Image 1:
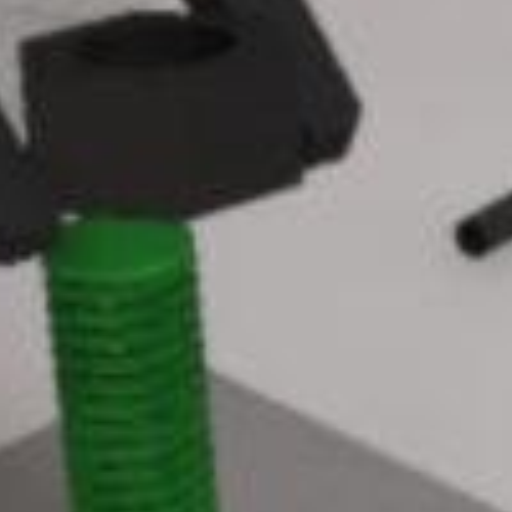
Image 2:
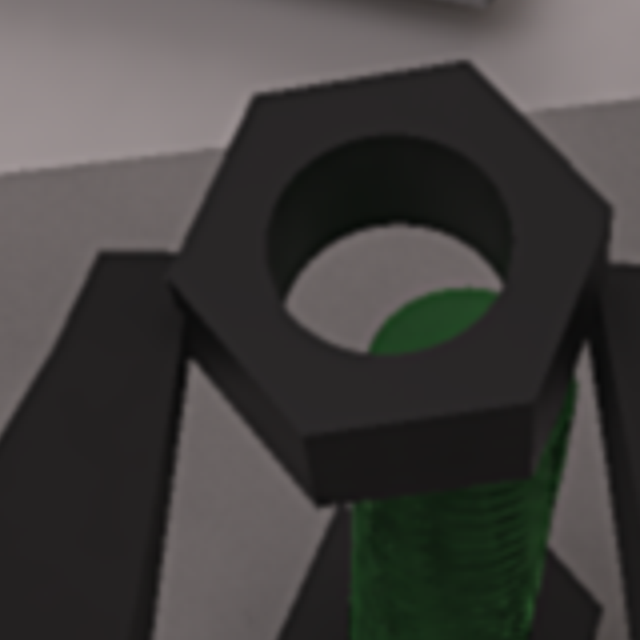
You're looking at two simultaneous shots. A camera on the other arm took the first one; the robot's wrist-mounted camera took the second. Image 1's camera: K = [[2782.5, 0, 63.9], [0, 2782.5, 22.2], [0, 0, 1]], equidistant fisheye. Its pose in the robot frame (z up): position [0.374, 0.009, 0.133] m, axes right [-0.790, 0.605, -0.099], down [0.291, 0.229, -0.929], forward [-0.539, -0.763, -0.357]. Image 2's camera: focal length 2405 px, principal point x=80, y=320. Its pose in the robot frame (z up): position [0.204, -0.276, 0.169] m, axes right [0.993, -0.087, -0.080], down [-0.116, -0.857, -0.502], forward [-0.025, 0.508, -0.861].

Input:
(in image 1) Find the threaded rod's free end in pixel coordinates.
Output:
x=117, y=239
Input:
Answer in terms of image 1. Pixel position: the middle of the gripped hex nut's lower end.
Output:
x=163, y=178
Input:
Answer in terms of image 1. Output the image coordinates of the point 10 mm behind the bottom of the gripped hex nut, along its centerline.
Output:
x=156, y=81
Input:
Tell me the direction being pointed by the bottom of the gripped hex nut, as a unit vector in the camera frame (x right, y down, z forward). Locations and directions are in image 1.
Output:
[0.08, 0.97, 0.25]
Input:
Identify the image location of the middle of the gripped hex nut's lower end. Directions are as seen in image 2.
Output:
x=396, y=328
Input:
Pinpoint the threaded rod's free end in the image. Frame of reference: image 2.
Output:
x=469, y=374
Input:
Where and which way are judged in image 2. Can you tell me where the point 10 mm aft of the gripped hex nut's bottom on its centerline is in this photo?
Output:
x=390, y=265
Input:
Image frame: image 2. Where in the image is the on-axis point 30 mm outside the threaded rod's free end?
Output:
x=498, y=140
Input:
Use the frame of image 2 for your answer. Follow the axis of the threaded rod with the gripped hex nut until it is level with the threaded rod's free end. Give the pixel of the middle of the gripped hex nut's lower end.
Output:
x=393, y=364
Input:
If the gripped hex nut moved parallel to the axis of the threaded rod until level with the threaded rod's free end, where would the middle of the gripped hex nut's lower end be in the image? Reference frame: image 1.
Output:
x=168, y=226
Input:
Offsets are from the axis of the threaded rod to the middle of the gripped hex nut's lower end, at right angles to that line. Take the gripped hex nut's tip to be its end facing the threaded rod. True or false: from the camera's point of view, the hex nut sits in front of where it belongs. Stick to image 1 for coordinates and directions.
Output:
False
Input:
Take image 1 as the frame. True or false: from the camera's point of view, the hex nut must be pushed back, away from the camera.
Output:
False
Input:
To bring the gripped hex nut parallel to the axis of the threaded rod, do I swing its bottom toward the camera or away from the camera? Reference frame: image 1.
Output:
away
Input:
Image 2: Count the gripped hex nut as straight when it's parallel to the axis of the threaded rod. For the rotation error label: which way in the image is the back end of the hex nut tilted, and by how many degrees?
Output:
Left, 3.6°
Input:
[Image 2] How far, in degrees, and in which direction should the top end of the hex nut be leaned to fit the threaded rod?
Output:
3.6° to the right
